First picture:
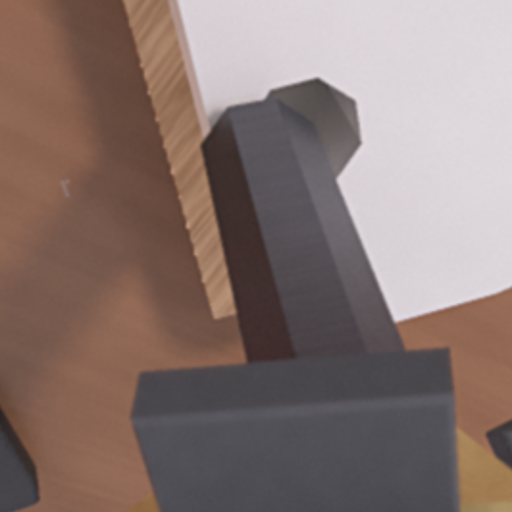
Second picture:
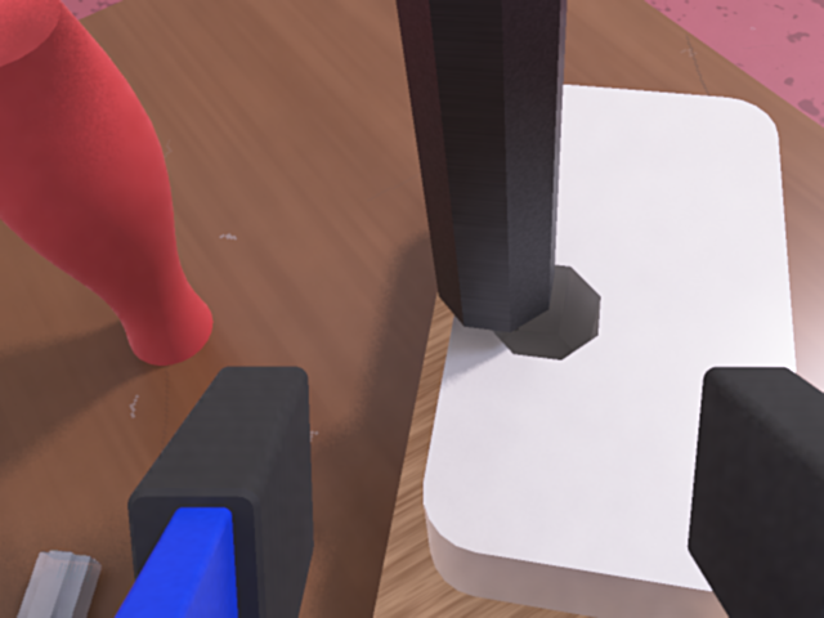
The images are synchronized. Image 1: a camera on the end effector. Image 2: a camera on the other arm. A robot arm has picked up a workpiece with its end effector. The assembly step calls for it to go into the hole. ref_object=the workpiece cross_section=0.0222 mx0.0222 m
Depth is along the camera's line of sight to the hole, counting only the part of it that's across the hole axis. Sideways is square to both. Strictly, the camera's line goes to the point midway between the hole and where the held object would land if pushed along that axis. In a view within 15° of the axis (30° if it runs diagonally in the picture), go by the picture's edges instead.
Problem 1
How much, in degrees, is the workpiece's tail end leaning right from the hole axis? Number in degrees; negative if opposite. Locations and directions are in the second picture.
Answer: -3.6
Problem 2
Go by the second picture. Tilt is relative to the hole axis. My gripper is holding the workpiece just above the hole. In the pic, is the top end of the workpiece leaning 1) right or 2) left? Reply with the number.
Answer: 2
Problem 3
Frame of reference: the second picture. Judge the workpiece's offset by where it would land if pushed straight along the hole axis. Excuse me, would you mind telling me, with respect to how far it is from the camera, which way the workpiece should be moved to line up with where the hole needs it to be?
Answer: Nearer the camera
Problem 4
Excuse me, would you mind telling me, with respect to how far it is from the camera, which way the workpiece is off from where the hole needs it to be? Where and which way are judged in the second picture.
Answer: Too far from the camera
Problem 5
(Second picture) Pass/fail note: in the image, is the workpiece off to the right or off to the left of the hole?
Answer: Off to the left
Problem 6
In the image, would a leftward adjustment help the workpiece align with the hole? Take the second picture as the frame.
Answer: No
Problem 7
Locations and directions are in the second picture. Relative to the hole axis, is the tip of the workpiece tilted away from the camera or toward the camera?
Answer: Toward
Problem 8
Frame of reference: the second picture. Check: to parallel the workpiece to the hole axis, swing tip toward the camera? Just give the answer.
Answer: No
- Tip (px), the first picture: (260, 155)
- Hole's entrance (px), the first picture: (304, 136)
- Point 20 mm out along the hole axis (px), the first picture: (329, 185)
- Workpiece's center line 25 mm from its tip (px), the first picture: (279, 217)
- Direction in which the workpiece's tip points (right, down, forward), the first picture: [-0.20, -0.62, 0.76]
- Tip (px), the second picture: (496, 284)
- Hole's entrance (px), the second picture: (542, 308)
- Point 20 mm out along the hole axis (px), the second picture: (551, 250)
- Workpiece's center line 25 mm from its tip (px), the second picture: (492, 199)
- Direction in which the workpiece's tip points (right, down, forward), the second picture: [0.11, 0.58, 0.80]
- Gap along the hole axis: 5 mm
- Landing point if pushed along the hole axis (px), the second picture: (496, 298)
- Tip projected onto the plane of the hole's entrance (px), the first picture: (255, 144)
